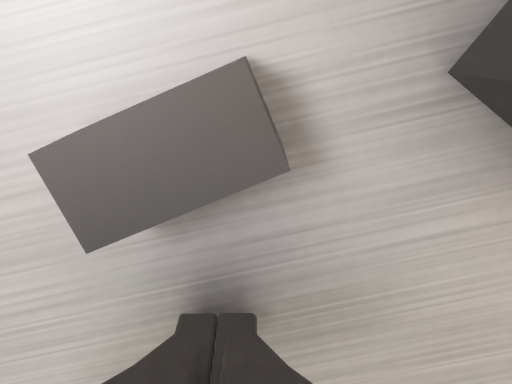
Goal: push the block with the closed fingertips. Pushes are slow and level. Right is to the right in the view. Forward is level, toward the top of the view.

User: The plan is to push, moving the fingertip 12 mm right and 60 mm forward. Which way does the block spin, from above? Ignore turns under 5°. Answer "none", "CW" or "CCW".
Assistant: CCW

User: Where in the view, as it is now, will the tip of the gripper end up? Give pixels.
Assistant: (261, 122)

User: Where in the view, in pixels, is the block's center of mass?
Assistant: (170, 148)

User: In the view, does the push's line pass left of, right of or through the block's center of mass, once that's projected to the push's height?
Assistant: Right of it

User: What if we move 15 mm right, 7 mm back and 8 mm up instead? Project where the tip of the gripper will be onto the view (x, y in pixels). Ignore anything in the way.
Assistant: (274, 377)

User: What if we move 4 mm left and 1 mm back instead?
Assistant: (204, 338)

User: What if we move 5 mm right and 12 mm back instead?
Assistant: (235, 372)
